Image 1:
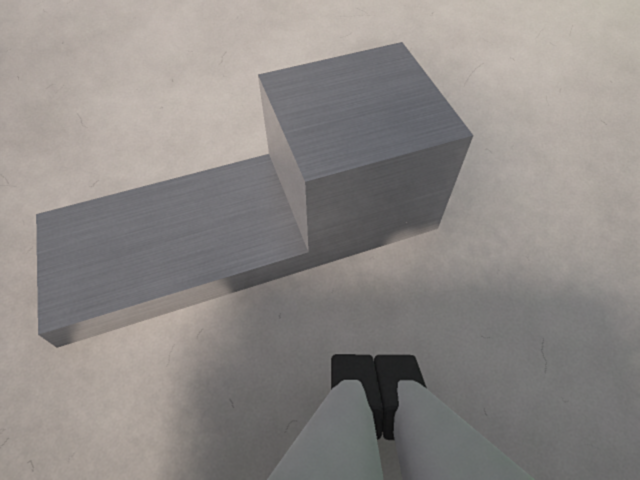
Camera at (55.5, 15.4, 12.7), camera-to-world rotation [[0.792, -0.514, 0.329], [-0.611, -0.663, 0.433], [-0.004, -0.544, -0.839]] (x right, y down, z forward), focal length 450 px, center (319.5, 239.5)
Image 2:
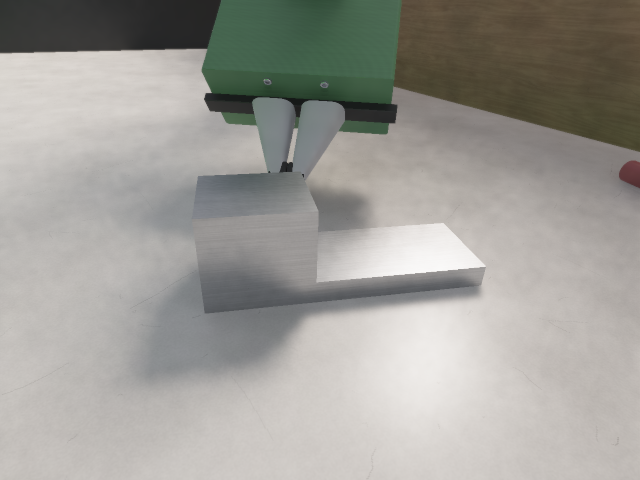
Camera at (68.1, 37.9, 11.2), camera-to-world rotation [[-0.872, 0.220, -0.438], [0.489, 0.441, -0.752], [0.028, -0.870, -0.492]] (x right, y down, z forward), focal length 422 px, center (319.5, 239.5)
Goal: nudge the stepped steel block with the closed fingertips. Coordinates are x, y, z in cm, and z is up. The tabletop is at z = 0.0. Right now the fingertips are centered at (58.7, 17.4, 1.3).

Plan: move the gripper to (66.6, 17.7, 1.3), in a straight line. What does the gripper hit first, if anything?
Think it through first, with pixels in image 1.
Path of the gripper's tip: (373, 368) to (556, 208)
Height above the table: 1.3 cm to 1.3 cm
Nothing is in the way.
Answer: Nothing

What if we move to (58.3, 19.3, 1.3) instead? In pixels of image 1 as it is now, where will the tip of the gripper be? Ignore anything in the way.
(314, 322)
